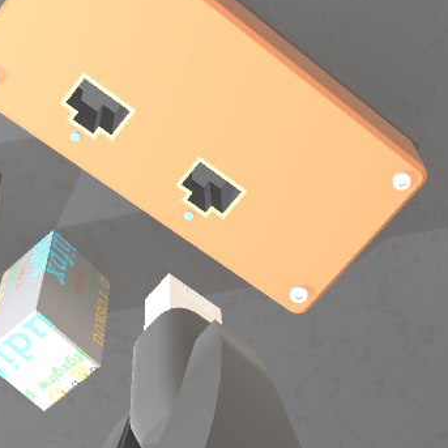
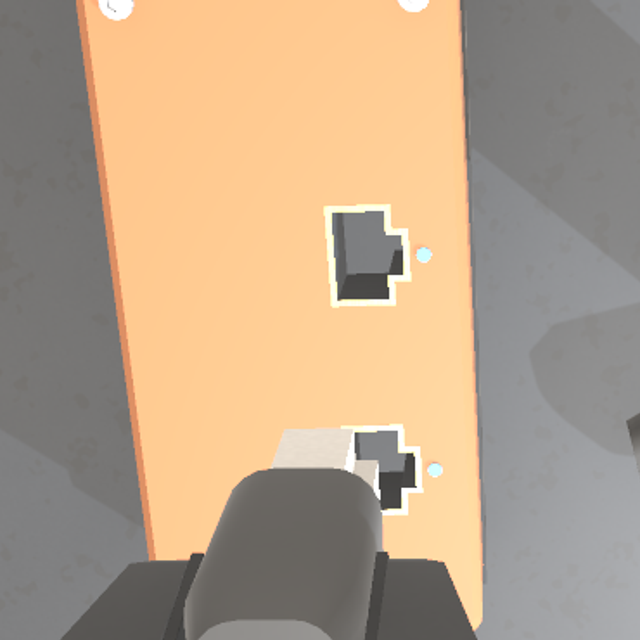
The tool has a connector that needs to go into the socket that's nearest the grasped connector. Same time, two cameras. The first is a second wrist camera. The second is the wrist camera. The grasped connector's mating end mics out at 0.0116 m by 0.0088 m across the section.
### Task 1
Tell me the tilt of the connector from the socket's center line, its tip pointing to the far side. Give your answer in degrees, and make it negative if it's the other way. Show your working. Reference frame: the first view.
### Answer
If it were straight, the connector would be seen about 29° from end-on
It's seen about 30° from end-on
Its rear end leans 30 - 29 = 1° to the far side, so its tip points to the near side
=> -1

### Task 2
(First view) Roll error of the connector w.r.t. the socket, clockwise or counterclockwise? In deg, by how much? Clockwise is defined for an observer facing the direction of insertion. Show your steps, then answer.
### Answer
Across its tip, its midline runs from x=157, y=285 to x=208, y=321
Matched to the socket, that would run from x=156, y=286 to x=209, y=320
So it's rolled about 2° clockwise
=> 2 degrees clockwise

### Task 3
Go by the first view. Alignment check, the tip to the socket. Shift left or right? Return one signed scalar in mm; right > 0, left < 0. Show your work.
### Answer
Tip at x=183, y=303, socket at x=211, y=188
Gap along the axis ≈ 62.7 mm
Pushed straight in, it lands at x=181, y=170
Its miss has a component of 29.2 px left
Scale that way ≈ 4.43 px/mm
Offset = 29.2 / 4.43 = 6.6 mm
=> 6.6

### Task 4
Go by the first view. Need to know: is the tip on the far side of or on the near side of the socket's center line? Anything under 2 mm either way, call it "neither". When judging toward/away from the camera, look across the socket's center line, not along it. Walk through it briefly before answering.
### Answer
The first view: tip at x=183, y=303, socket at x=211, y=188
The second view: tip at x=322, y=484, socket at x=360, y=256
Let g be the gap along the axis, d the offset away from the first view's camera, and s the offset to the right in the first view
s ≈ -6.6 mm
In the first view it looks 20.0 mm out along the axis: 0.39 g + 0.92 d + 0.03 s = 20.0
In the second view it looks 22.0 mm out along the axis: 0.24 g - 0.86 d - 0.45 s = 22.0
Solving: g = 62.7 mm, d = -4.6 mm
=> Near side

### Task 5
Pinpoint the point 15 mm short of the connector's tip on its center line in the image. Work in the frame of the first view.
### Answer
x=184, y=348

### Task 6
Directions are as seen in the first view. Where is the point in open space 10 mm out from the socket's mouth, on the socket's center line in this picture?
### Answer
x=212, y=205

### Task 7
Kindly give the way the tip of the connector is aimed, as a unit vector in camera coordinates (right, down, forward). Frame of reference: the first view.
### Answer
[-0.12, -0.49, 0.87]

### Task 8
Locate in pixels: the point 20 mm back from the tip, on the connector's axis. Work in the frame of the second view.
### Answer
x=300, y=569

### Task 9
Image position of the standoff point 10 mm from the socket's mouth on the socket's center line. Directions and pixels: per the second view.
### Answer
x=354, y=274

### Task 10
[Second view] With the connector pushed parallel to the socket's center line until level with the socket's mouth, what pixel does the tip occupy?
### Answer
x=370, y=312
